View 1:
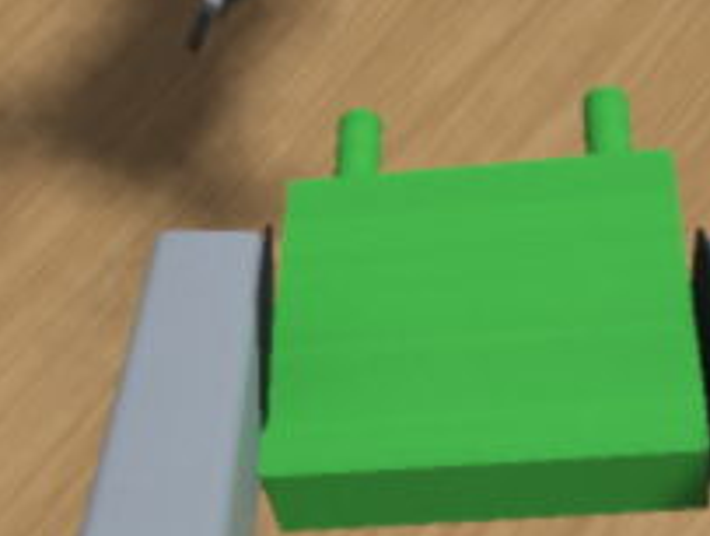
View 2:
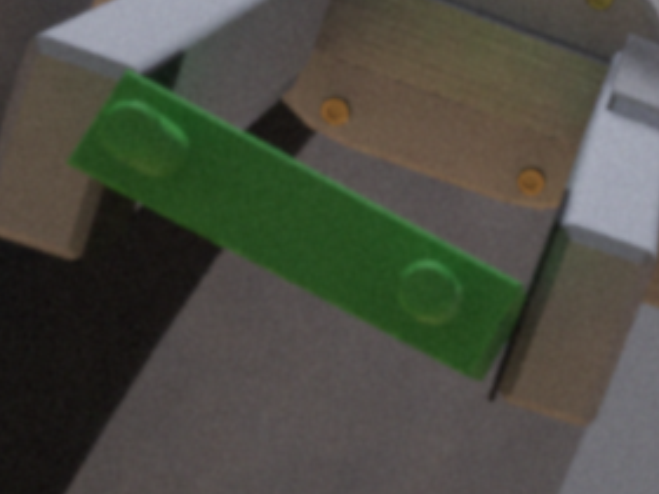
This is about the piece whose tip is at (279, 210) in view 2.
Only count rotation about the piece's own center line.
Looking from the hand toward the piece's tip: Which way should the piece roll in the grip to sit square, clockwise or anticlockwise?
clockwise
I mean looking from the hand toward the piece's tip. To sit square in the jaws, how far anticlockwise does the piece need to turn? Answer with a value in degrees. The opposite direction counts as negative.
-10
